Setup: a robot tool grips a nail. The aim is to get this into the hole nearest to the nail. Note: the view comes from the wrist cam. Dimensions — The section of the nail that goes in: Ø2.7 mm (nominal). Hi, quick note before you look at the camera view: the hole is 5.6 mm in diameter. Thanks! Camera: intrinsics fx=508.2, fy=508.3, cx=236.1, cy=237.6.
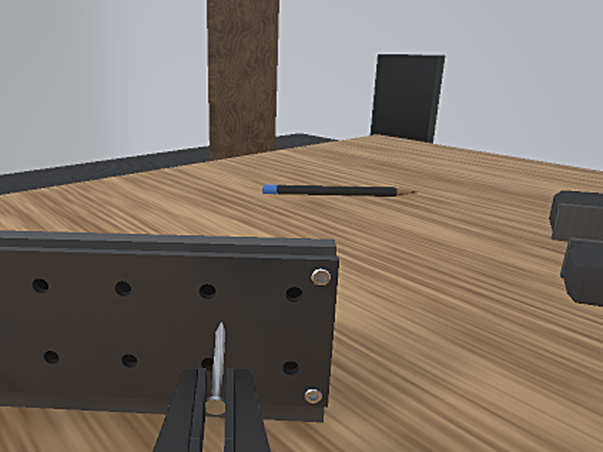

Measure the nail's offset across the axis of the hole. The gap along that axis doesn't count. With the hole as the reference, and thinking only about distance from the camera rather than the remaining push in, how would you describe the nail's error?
Further from the camera than the target

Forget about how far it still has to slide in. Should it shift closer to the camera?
Yes

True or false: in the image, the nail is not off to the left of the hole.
True

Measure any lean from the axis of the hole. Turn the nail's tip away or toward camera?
away

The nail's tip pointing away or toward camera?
toward

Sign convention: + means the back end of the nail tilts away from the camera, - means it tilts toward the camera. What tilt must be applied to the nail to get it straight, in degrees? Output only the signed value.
-12

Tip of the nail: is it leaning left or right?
Left.

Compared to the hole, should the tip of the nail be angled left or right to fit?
Right.

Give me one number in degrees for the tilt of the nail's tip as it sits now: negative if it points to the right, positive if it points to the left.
+5°
